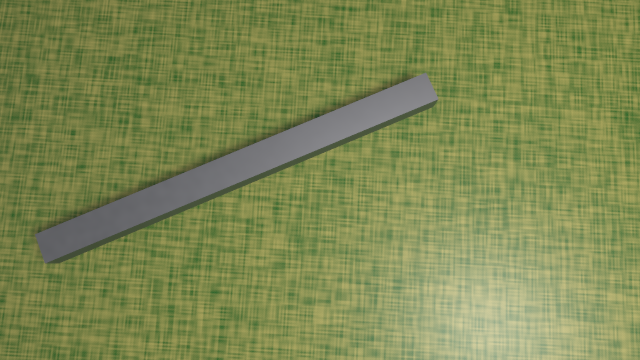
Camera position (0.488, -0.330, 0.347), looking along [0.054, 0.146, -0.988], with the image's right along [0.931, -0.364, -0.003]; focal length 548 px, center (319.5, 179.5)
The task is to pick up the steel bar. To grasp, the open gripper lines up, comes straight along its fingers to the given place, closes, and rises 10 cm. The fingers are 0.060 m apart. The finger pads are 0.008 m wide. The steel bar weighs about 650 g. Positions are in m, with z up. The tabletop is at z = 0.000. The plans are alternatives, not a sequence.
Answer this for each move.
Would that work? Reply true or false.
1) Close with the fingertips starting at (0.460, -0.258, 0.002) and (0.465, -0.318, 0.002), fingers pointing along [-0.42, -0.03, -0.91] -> false
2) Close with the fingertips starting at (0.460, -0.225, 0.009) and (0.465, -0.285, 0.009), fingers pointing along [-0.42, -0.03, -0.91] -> true
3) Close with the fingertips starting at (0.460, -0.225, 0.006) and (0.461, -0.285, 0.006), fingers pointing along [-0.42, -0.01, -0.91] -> true
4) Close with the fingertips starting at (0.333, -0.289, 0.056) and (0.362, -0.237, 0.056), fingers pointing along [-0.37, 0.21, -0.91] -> false
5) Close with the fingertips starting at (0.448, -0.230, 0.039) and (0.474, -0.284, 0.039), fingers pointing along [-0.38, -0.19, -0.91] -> false
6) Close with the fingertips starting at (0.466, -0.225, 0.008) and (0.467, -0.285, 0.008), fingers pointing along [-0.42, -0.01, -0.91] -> true
